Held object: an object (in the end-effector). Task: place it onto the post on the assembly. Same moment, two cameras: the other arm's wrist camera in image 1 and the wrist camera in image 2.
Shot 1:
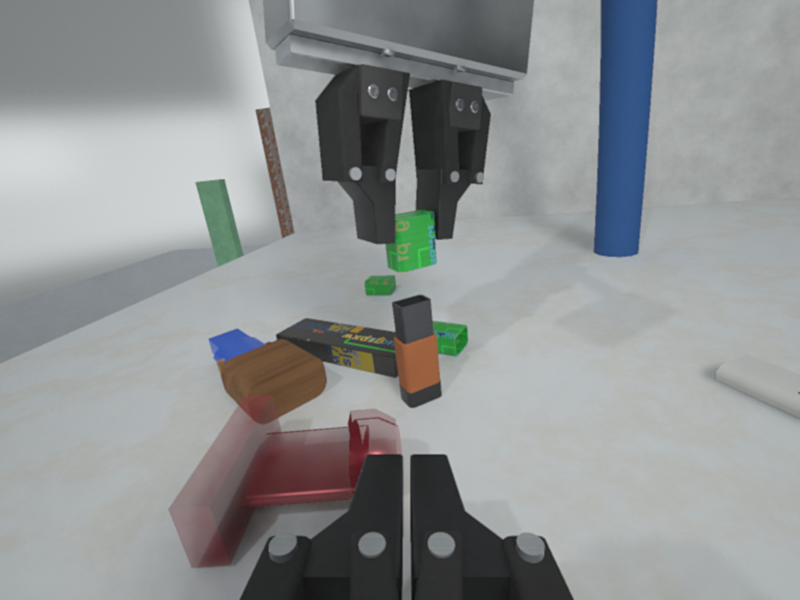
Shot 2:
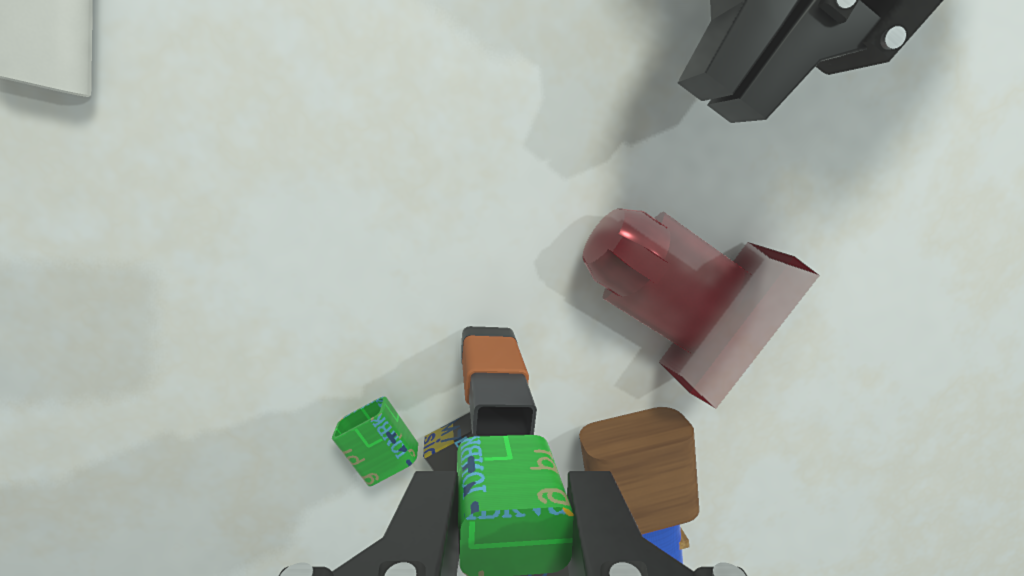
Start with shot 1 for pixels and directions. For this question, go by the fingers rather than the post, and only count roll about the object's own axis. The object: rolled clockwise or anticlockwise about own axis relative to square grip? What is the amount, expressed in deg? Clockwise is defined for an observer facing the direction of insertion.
clockwise, 3°

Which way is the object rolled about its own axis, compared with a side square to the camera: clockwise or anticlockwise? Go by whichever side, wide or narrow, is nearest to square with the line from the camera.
anticlockwise

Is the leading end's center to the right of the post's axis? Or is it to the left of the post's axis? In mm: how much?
right, 2 mm

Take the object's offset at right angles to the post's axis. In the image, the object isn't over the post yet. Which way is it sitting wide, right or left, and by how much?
Right, 2 mm

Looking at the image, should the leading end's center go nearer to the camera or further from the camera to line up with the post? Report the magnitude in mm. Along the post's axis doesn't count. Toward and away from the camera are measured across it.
nearer, 1 mm

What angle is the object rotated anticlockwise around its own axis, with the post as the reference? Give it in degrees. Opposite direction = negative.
2

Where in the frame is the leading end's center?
(412, 265)

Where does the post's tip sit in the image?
(411, 300)

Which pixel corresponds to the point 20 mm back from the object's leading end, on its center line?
(408, 222)

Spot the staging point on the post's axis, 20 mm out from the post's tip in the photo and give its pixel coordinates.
(406, 260)

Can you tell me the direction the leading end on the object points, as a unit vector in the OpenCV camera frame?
[0.09, 0.93, 0.34]

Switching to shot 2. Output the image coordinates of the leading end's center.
(502, 463)

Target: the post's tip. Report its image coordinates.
(504, 422)

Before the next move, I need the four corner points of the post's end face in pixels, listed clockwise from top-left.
(474, 404), (537, 405), (533, 439), (471, 439)

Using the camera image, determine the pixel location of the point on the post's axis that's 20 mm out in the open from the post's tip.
(515, 471)

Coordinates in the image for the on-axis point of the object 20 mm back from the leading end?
(515, 528)

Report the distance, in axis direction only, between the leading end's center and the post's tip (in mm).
17 mm

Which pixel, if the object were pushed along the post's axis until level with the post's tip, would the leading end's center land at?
(495, 421)

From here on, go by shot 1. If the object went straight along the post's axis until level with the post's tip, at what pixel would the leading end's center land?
(415, 299)
